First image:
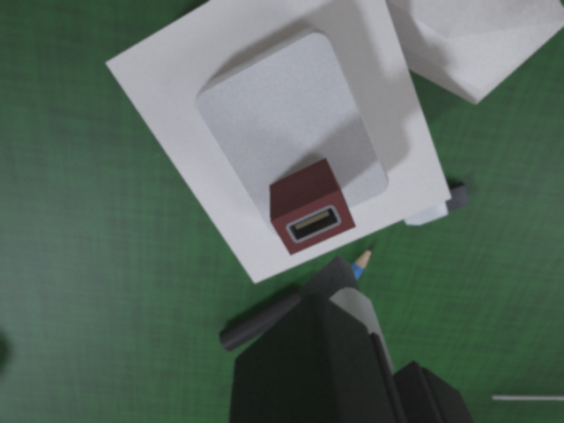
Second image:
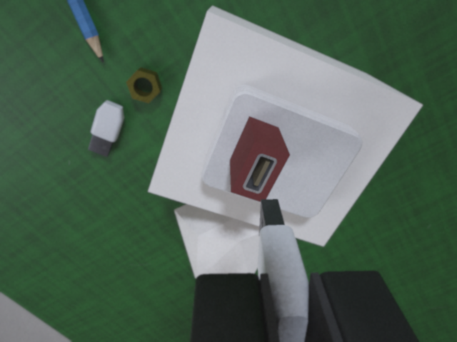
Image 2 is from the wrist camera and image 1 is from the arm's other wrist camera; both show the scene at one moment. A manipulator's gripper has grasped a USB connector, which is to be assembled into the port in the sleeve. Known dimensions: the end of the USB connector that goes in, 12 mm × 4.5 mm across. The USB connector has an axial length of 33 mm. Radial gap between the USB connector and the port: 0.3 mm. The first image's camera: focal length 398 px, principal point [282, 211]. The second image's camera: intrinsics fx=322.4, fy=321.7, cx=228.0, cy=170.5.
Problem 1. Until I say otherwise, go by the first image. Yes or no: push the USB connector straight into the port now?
No. Twist the USB connector 22° clockwise, as seen from its rear end. Then slide it straight in.
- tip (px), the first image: [325, 277]
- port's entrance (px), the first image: [313, 224]
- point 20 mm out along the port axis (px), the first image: [323, 268]
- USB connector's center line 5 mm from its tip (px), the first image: [328, 292]
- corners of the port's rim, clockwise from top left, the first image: [288, 226], [331, 207], [338, 221], [296, 240]
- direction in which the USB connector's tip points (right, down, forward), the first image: [-0.04, -0.46, 0.89]
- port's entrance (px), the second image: [259, 174]
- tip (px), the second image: [268, 217]
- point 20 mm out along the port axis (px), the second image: [266, 210]
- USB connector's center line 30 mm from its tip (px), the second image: [288, 317]
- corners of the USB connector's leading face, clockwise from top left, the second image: [260, 198], [278, 198], [275, 235], [258, 235]
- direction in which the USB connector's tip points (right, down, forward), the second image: [-0.01, -0.48, 0.88]
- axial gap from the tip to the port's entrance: 23.2 mm
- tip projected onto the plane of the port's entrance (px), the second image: [259, 174]
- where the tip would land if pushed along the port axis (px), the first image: [313, 224]
